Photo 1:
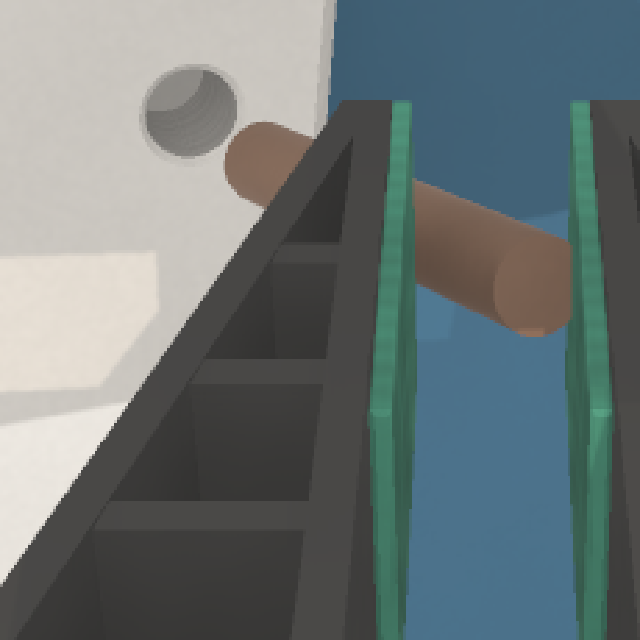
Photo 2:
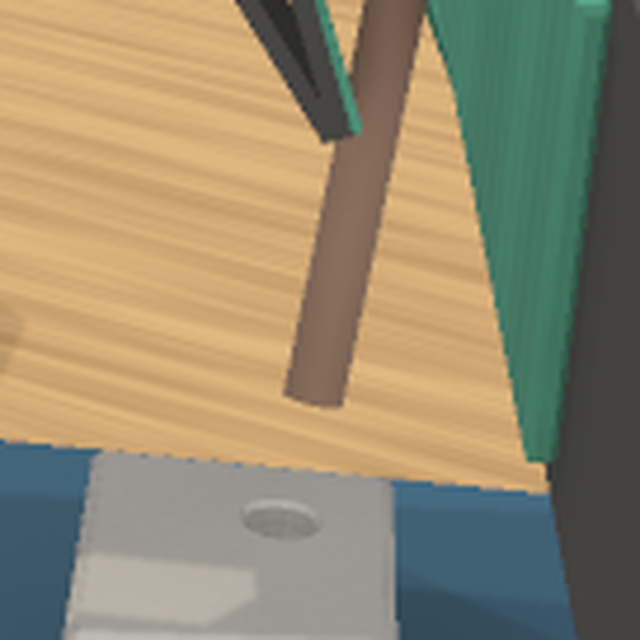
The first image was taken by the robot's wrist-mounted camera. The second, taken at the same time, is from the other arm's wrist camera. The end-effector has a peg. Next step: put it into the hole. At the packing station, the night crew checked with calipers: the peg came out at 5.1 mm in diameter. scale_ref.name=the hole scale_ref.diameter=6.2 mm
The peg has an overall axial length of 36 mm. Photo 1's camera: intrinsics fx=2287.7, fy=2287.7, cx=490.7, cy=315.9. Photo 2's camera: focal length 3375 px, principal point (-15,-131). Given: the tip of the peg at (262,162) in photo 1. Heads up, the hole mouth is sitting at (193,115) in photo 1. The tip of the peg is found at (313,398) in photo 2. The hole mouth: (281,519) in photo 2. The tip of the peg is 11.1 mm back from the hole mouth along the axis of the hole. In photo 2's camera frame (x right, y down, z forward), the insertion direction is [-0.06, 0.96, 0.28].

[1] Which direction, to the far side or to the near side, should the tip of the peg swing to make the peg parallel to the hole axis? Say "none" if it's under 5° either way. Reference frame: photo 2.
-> far side
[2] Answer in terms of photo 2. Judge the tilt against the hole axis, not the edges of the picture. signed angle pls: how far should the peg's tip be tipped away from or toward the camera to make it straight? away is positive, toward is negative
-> +10.5°
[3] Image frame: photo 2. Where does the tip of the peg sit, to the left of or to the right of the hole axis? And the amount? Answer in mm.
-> right, 1.7 mm
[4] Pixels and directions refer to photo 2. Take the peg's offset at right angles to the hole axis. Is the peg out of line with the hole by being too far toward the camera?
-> No
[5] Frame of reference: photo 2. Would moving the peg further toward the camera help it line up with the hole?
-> Yes
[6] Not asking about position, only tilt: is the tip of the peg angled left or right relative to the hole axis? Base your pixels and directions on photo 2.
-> left
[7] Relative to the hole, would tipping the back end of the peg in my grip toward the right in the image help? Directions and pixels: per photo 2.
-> No
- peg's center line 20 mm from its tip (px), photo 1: (398,222)
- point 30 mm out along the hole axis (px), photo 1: (319,293)
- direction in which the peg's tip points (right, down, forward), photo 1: [-0.46, -0.22, 0.86]
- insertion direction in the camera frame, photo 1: [-0.34, -0.40, 0.85]
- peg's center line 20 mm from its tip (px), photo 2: (360,169)
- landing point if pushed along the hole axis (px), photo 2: (301,517)
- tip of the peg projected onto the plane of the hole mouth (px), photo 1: (219,104)
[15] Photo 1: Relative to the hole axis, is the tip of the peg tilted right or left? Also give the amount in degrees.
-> left, 7.5°
